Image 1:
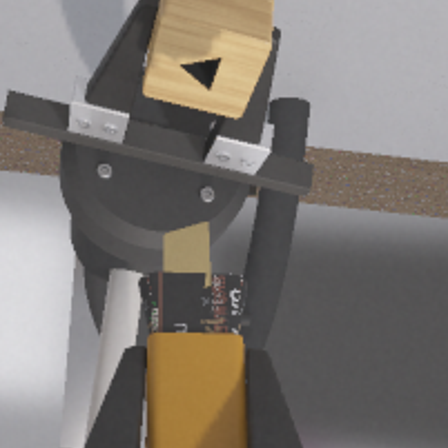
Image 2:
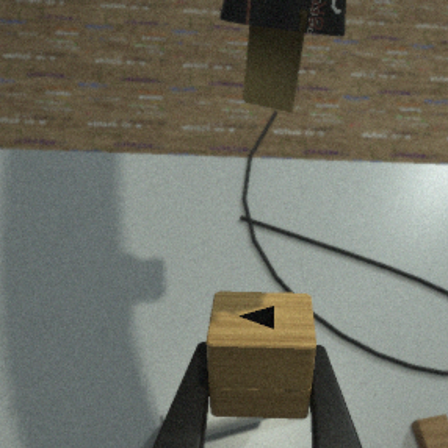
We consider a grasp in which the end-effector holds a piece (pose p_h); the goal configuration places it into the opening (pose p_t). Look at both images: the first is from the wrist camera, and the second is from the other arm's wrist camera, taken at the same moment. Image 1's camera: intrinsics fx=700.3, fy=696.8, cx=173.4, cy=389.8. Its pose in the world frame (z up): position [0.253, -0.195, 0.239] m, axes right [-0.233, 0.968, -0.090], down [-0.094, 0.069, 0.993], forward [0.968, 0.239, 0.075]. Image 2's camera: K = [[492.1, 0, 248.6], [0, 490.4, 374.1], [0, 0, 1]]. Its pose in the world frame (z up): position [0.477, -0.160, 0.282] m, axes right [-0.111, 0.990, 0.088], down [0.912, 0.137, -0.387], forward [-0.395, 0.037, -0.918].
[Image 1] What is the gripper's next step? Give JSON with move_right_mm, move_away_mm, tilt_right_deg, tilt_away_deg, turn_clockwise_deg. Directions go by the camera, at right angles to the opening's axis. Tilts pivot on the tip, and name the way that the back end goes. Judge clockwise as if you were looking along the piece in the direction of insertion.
{"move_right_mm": -1.1, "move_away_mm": 1.4, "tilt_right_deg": -6, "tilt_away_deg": 0, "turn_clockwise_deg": 9}
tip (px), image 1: [191, 234]
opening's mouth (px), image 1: [203, 71]
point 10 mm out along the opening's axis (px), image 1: [200, 104]
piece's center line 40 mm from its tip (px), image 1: [196, 416]
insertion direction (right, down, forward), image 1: [0.10, -0.92, 0.38]
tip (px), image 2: [272, 105]
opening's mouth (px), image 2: [262, 316]
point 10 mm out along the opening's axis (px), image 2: [263, 281]
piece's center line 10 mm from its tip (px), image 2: [280, 41]
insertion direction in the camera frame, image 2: [-0.01, 0.76, 0.65]
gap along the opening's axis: 0.0466 m
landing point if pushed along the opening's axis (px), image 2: [265, 313]
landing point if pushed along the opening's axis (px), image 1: [208, 67]
